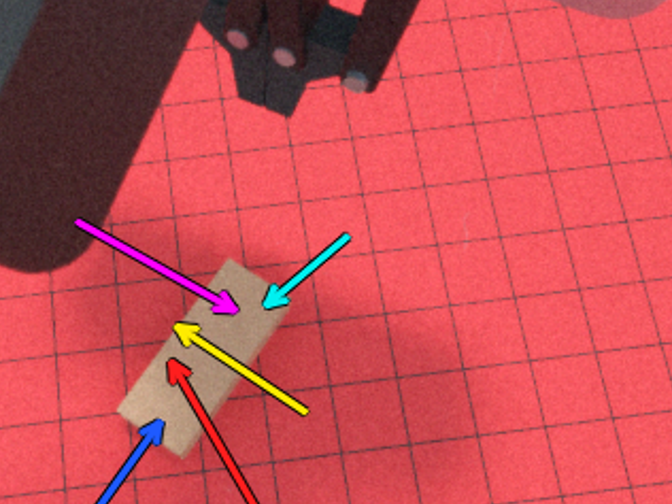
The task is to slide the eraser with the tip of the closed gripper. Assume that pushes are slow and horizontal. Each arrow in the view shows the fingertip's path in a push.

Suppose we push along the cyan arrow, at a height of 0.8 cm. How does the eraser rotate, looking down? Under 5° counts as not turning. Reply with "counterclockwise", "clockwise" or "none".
none
